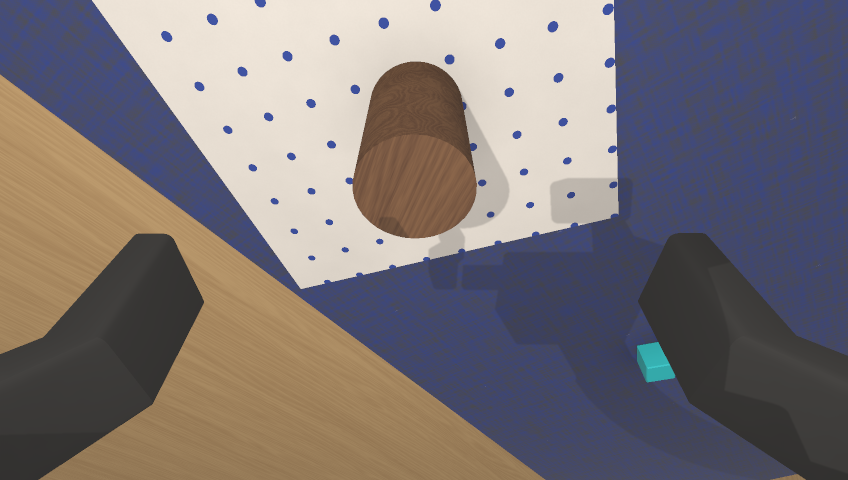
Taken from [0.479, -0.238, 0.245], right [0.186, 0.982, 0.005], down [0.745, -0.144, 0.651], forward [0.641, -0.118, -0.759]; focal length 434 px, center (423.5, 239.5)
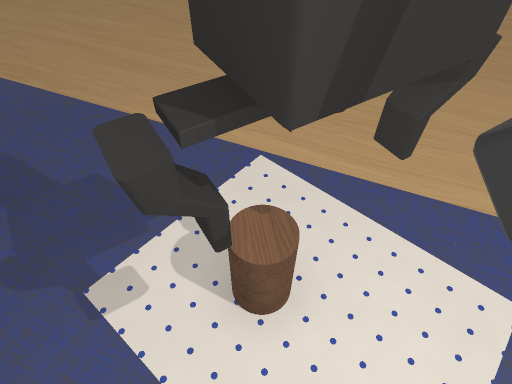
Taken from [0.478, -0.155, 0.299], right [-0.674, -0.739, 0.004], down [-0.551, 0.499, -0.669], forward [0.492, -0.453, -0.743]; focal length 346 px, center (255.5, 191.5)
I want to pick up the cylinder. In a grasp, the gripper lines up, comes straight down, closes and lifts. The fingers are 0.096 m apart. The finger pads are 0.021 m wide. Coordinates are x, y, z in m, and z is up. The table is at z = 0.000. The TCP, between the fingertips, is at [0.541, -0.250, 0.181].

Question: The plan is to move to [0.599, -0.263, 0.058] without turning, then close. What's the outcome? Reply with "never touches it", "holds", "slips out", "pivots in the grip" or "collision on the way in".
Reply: holds

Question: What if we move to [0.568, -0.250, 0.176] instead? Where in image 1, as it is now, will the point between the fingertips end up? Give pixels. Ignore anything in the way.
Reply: [441, 328]

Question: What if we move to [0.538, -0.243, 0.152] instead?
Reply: [444, 178]

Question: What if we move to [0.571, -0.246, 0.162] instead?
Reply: [453, 294]

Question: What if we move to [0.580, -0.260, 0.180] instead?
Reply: [411, 375]

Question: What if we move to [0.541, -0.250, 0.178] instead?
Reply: [421, 260]

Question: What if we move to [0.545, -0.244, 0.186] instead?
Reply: [451, 296]

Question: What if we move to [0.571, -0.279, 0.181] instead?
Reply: [334, 367]

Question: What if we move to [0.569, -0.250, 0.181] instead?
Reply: [442, 348]
